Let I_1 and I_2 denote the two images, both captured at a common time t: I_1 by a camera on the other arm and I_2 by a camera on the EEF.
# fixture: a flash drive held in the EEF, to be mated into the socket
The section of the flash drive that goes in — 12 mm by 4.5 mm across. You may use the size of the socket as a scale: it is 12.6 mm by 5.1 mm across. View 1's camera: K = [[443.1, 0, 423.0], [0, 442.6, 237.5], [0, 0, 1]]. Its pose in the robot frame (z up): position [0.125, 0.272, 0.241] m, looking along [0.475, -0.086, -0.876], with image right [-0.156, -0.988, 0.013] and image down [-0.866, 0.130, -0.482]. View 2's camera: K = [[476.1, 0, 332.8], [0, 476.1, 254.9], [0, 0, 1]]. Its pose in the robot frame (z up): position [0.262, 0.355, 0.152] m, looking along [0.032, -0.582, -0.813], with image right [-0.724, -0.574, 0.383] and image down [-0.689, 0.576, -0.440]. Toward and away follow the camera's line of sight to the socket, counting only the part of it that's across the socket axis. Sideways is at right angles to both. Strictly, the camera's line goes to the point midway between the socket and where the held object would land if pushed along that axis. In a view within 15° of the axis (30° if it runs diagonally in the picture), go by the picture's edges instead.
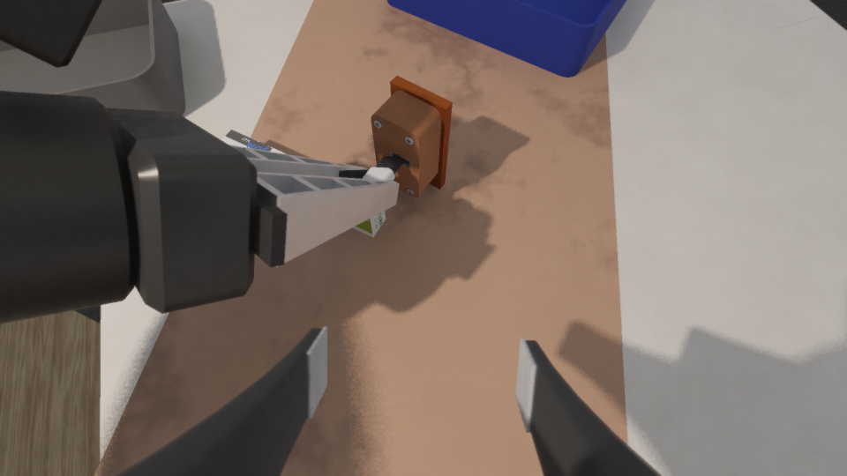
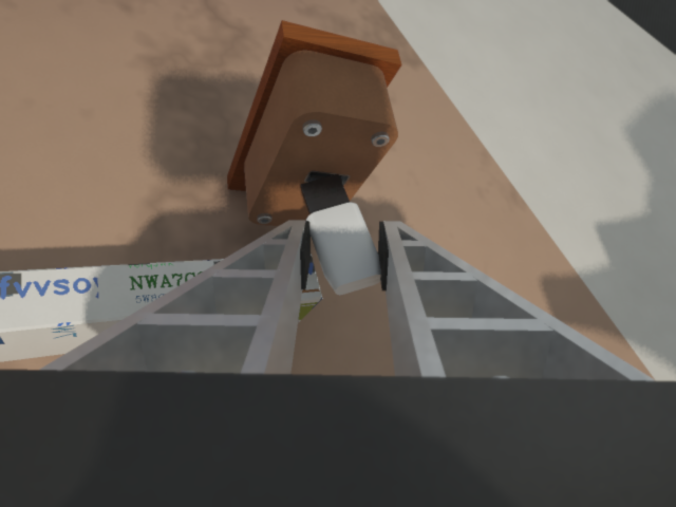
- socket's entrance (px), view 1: (400, 159)
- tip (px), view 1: (393, 159)
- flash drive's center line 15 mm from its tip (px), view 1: (380, 175)
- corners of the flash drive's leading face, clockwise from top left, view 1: (383, 155), (400, 156), (403, 162), (386, 162)
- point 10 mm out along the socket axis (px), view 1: (390, 171)
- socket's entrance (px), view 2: (327, 178)
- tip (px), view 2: (319, 183)
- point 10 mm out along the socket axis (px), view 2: (331, 206)
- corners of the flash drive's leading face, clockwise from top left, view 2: (299, 183), (338, 173), (338, 182), (301, 192)
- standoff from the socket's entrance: 2.4 mm
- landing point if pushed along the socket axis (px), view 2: (318, 176)
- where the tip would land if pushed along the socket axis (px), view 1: (395, 156)

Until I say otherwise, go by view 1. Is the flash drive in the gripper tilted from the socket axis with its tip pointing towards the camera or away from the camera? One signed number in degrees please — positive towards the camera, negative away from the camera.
-10

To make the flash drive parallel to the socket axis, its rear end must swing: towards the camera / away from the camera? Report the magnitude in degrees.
away, 10°

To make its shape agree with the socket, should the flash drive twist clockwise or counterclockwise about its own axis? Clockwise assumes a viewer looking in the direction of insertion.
clockwise

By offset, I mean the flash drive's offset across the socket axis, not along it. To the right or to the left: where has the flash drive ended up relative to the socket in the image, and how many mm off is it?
To the left, 3.0 mm

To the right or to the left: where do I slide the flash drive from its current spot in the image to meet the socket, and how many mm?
To the right, 3.0 mm

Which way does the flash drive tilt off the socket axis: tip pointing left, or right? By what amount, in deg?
left, 3°

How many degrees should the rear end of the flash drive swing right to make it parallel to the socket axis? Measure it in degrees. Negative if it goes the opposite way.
-3

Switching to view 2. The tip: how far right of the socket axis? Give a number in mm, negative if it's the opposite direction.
-2.5

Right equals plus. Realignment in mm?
2.5 mm
